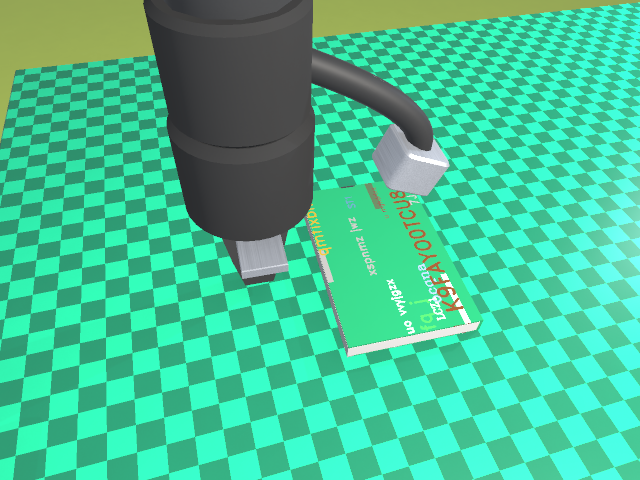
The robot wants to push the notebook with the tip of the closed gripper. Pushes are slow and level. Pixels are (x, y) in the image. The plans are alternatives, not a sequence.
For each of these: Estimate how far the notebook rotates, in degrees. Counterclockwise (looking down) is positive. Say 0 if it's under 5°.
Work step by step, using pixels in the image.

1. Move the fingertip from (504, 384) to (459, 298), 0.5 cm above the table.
Center of mass: (381, 255)
Looking along the push, its line passes 3.8 cm right of the center of mass.
Pushing on the right turns it counterclockwise.
Answer: 9

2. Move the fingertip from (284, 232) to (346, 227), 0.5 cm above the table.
Center of mass: (381, 255)
Looking along the push, its line passes 2.9 cm left of the center of mass.
Pushing on the left turns it clockwise.
Answer: -17

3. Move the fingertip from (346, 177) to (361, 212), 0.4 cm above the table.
Center of mass: (381, 255)
Looking along the push, its line passes 0.1 cm right of the center of mass.
That leaves almost no lever to turn it.
Answer: 0

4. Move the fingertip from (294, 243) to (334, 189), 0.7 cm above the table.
Center of mass: (381, 255)
Looking along the push, its line passes 5.6 cm left of the center of mass.
Pushing on the left turns it clockwise.
Answer: -22

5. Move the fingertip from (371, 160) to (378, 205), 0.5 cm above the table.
Center of mass: (381, 255)
Looking along the push, its line passes 0.4 cm left of the center of mass.
That leaves almost no lever to turn it.
Answer: 0

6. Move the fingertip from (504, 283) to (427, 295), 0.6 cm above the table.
Center of mass: (381, 255)
Looking along the push, its line passes 3.8 cm left of the center of mass.
Pushing on the left turns it clockwise.
Answer: -18
